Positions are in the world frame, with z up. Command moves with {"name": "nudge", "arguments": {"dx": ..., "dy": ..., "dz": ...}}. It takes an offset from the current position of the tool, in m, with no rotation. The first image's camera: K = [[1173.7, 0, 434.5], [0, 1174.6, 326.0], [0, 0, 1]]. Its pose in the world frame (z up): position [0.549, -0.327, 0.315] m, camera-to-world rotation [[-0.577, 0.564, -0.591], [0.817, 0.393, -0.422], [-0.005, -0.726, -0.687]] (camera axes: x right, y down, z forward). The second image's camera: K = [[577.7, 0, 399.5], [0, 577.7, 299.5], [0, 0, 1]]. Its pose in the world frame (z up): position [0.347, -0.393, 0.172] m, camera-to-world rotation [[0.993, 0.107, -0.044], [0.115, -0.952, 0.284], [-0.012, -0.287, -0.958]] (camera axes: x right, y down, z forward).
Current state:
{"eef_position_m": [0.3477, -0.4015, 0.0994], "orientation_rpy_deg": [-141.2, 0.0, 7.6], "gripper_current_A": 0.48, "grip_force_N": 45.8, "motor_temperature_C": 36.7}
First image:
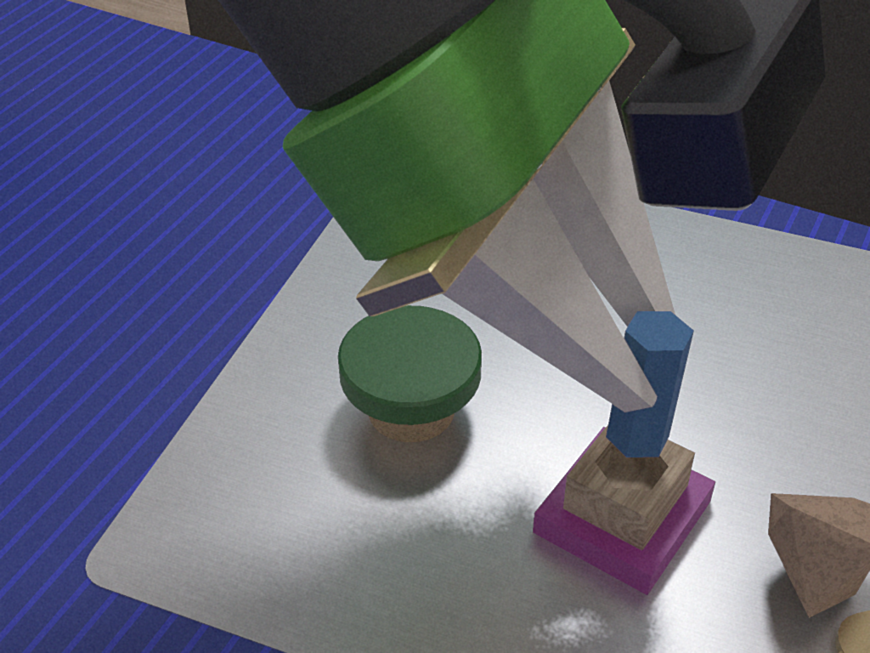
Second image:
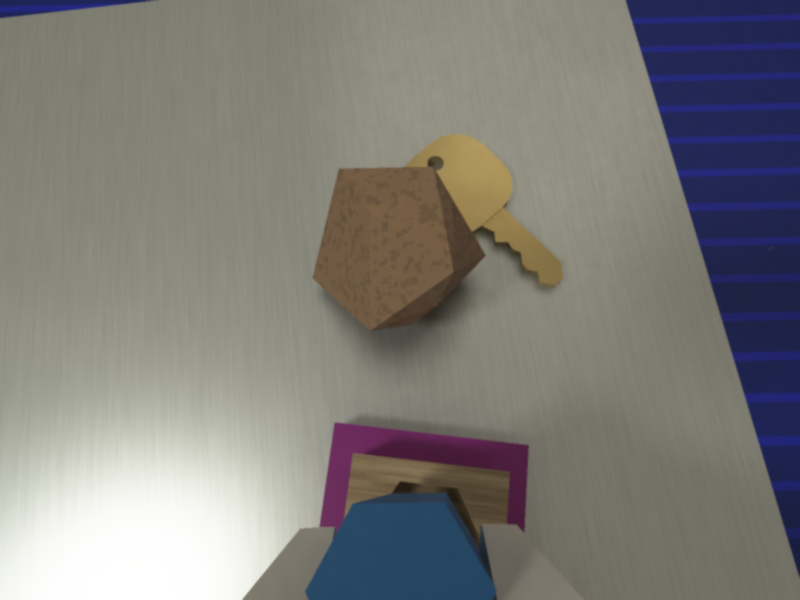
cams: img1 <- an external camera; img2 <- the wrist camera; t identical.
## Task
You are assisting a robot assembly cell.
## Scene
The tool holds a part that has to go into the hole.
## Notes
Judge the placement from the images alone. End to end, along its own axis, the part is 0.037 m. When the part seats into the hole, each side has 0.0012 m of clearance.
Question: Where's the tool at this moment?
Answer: [0.3477, -0.4015, 0.0994]

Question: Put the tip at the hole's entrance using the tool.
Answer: {"name": "nudge", "arguments": {"dx": 0.0009, "dy": 0.0000, "dz": -0.0104}}
